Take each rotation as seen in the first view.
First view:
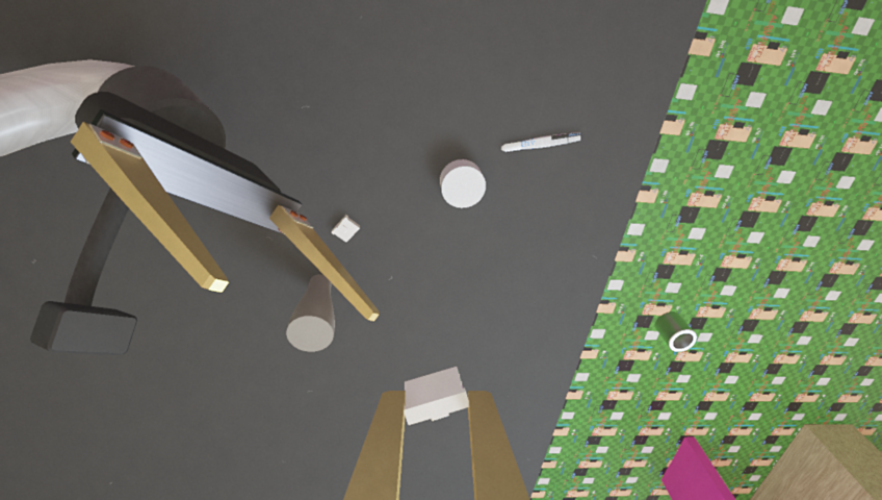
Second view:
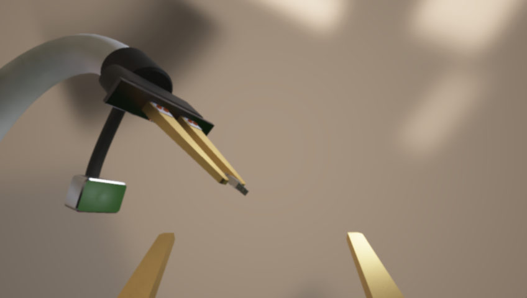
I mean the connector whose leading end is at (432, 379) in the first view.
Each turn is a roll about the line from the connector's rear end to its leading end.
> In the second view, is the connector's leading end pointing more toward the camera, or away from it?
toward
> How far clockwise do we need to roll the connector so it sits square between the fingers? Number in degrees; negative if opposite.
15.4
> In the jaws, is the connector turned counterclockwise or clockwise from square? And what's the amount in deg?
counterclockwise, 15.4°
